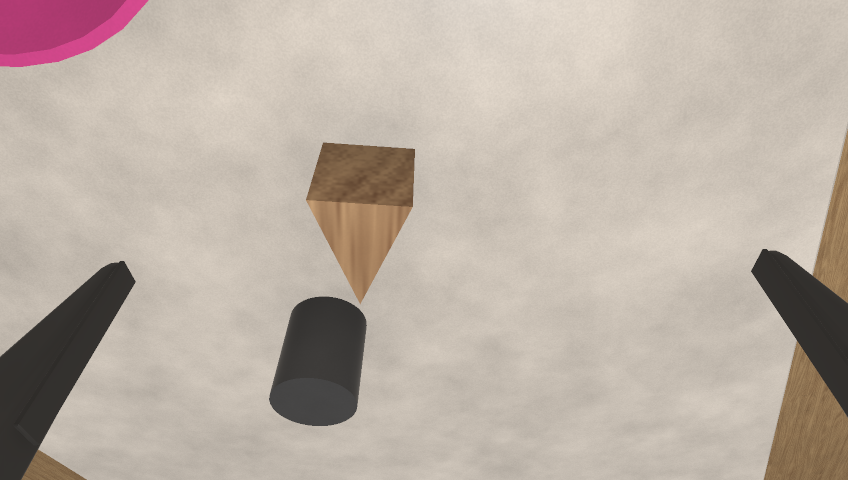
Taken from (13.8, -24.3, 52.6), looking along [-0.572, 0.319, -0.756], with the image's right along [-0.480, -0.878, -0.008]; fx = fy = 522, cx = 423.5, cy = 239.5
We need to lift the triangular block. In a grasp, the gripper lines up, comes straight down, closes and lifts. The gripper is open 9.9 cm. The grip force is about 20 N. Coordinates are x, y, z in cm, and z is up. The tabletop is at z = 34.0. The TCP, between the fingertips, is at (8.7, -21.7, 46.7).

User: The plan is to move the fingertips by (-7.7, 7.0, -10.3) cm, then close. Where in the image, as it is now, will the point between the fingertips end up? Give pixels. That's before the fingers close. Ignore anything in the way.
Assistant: (374, 269)

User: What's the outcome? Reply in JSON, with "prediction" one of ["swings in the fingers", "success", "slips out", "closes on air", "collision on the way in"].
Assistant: {"prediction": "success"}

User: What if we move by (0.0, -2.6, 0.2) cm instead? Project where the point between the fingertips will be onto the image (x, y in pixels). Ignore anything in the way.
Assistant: (605, 211)

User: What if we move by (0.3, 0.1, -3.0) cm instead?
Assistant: (426, 153)
